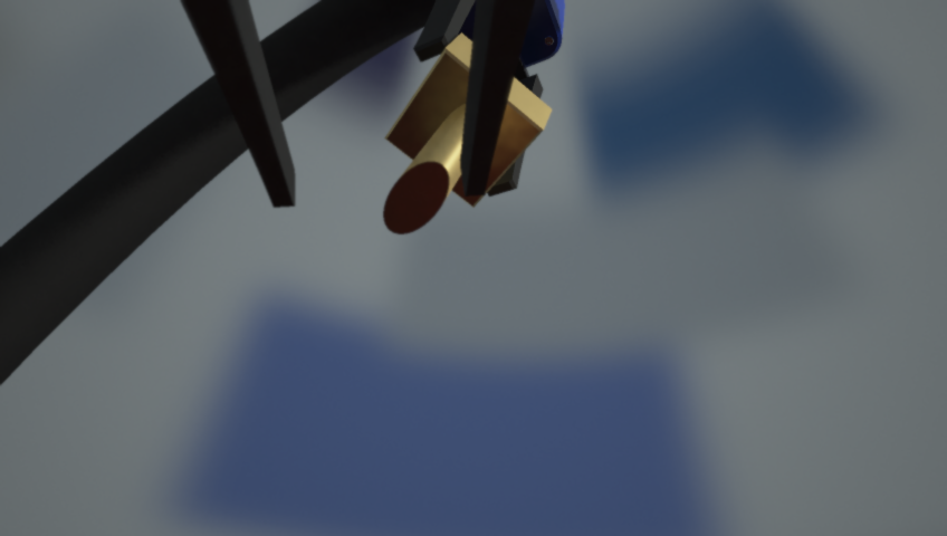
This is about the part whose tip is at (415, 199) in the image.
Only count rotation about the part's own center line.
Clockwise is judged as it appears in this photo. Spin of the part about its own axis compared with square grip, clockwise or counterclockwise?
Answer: Counterclockwise

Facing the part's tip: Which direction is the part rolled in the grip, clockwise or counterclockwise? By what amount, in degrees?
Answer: 30 degrees counterclockwise
